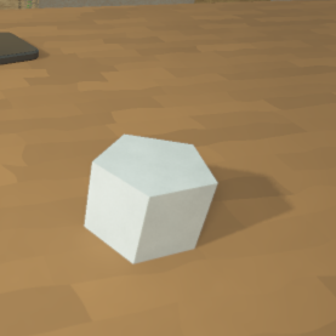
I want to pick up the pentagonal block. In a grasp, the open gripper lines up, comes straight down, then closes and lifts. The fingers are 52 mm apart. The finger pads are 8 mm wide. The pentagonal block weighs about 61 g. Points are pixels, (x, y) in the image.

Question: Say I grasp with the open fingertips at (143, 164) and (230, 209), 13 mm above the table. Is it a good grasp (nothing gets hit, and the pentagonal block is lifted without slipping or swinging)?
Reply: No
